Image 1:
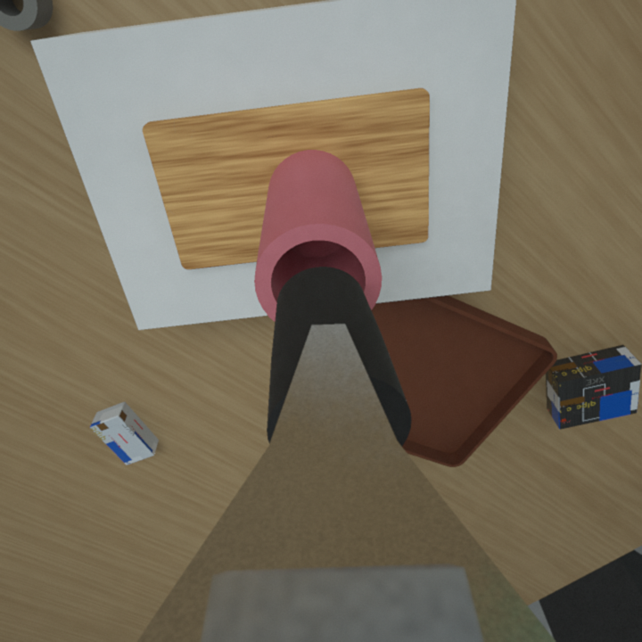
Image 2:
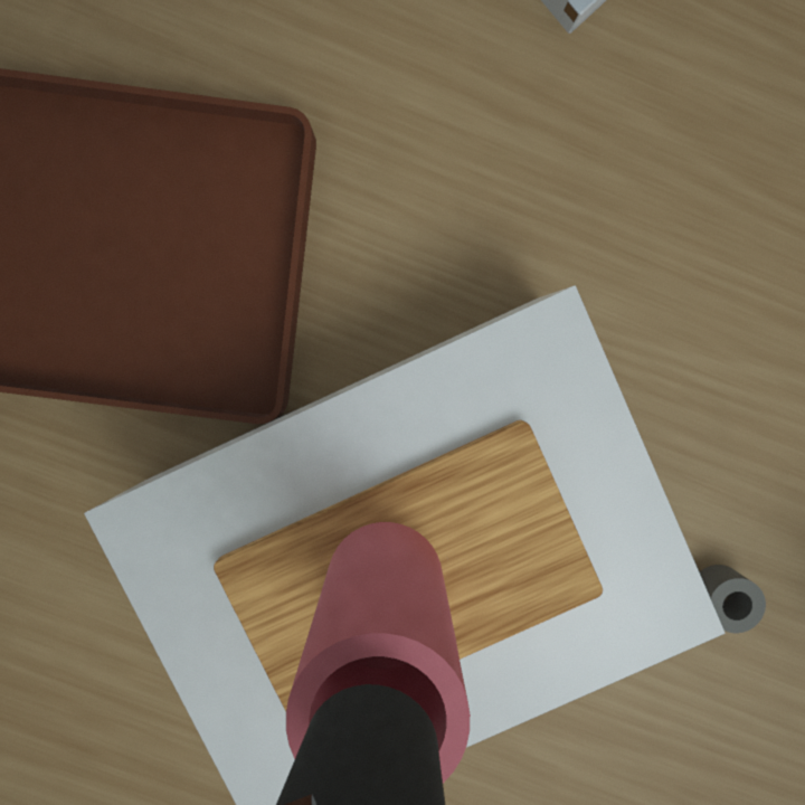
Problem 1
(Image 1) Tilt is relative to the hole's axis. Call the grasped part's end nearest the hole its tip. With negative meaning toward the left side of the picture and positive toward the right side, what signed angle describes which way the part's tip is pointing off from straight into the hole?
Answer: -2°

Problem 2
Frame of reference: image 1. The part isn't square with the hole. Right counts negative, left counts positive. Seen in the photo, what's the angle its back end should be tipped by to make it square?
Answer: 2°

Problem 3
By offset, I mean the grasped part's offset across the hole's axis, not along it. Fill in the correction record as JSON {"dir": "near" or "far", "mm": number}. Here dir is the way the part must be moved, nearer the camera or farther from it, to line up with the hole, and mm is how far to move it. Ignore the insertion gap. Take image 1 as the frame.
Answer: {"dir": "near", "mm": 2}

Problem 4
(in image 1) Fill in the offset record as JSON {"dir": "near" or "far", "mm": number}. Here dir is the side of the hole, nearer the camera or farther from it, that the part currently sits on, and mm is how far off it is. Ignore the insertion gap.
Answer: {"dir": "far", "mm": 2}
